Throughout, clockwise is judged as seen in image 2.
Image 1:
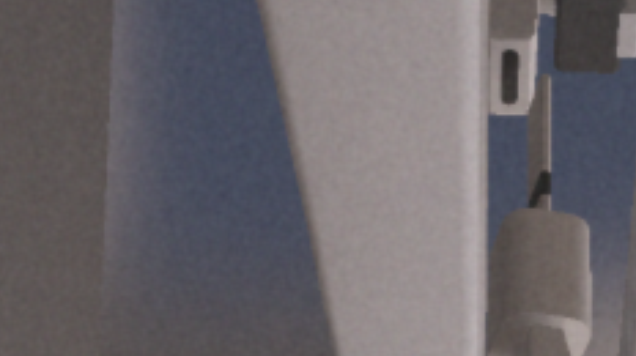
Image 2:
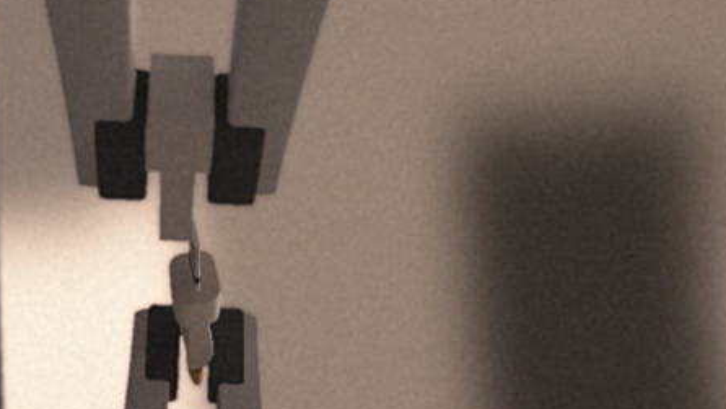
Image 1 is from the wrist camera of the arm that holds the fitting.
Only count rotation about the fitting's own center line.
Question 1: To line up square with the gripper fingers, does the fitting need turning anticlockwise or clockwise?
clockwise

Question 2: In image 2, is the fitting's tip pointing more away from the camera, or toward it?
toward

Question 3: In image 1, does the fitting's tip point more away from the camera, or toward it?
away

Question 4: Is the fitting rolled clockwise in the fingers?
no
